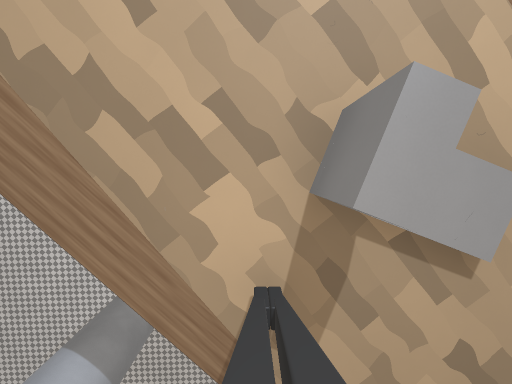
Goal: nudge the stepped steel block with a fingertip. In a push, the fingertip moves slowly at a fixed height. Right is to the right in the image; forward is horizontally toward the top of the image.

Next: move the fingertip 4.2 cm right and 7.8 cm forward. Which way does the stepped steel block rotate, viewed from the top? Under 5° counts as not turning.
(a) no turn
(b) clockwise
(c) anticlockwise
b

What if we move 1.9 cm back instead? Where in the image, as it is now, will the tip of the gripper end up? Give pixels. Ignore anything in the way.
(267, 325)

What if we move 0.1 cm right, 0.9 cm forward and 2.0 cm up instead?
(272, 298)

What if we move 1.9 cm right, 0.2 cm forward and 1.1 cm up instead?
(301, 302)

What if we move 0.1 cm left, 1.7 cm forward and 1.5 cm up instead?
(268, 280)

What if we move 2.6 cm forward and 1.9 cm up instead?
(269, 268)
